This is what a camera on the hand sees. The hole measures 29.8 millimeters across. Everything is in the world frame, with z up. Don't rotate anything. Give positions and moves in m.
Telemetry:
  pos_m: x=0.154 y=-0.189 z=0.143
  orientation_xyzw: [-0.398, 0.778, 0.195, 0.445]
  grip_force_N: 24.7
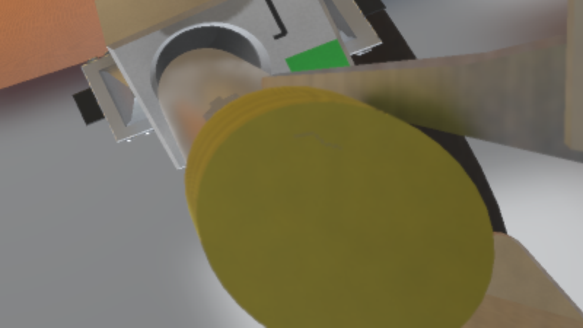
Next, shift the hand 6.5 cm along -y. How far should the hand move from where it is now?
x=0.000 y=-0.065 z=0.000
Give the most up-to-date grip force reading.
24.7 N
